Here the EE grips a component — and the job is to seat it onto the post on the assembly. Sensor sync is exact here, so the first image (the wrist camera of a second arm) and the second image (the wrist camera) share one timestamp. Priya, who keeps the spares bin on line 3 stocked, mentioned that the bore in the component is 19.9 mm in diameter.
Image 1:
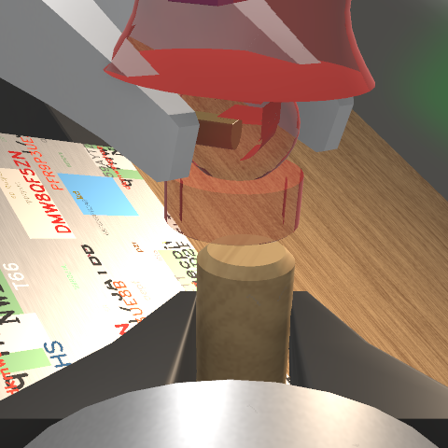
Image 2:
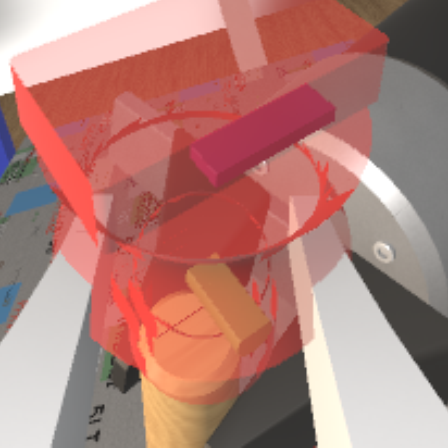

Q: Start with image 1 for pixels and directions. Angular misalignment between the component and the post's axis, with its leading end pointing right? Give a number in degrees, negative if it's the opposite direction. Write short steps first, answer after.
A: Leading end at (231, 217)
30 mm back along its center line: (240, 55)
If it were straight, that would be at (237, 54)
The difference has a component of 3.9 px right
At about 5.86 px/mm, that's 3.9 / 5.86 = 0.7 mm
Its rear end leans asin(0.7 / 30) = 1° that way, so its leading end points left
=> -1
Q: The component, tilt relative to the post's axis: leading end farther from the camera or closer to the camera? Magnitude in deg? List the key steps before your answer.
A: Leading end at (231, 217)
30 mm back along its center line: (240, 55)
If it were straight, that would be at (237, 54)
The difference has a component of 0.6 px closer to the camera
At about 0.75 px/mm, that's 0.6 / 0.75 = 0.8 mm
Its rear end leans asin(0.8 / 30) = 2° that way, so its leading end points farther from the camera
=> farther, 2 degrees
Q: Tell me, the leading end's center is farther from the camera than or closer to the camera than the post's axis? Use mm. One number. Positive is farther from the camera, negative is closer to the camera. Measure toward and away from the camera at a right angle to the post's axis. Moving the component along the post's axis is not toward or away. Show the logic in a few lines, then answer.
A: Image 1: leading end at (231, 217), post at (246, 249)
Image 2: leading end at (201, 326), post at (189, 334)
Let g be the gap along the axis, d the offset away from image 1's camera, and s the offset to the right in image 1
s ≈ -3.0 mm
In image 1 it looks 6.0 mm out along the axis: 0.91 g + 0.41 d + 0.01 s = 6.0
In image 2 it looks 1.1 mm out along the axis: 0.47 g - 0.67 d + 0.58 s = 1.1
Solving: g = 6.5 mm, d = 0.3 mm
=> 0.3
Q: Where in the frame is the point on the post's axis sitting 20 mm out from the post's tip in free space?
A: (250, 149)
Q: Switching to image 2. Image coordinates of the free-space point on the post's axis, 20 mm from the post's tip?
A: (188, 270)
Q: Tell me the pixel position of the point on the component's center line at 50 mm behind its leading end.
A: (202, 121)
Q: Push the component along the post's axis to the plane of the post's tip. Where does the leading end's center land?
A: (201, 346)
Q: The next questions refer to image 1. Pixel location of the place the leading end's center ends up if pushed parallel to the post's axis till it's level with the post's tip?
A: (231, 248)
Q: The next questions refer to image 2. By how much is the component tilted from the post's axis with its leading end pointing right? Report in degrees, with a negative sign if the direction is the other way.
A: 0
